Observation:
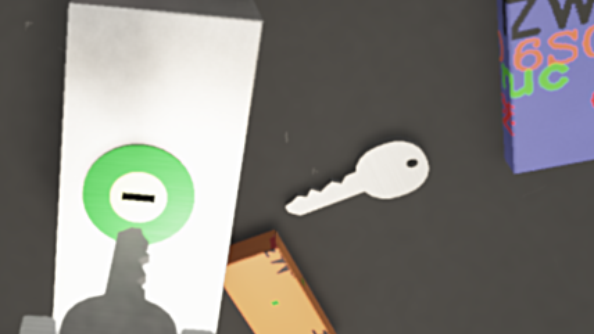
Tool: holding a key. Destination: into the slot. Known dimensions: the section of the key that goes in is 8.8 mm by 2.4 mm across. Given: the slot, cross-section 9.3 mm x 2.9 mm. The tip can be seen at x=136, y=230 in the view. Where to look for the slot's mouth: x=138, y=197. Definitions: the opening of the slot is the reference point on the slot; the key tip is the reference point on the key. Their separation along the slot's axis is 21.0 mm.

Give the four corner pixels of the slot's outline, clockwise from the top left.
x=121, y=191, x=156, y=194, x=155, y=203, x=120, y=200
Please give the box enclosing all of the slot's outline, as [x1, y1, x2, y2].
[120, 191, 156, 203]
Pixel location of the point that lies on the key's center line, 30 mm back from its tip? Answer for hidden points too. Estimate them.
x=122, y=314
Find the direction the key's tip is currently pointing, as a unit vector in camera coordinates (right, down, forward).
[0.09, -0.34, 0.94]
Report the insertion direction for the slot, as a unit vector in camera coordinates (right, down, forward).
[0.04, -0.35, 0.94]
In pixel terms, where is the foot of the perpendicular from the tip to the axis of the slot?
x=135, y=242
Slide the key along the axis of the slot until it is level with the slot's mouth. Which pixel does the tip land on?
x=139, y=186
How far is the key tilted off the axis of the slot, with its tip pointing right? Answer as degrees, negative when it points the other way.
3.1
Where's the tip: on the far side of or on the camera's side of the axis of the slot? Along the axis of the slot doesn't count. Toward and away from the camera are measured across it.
camera's side
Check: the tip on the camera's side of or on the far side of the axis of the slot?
camera's side
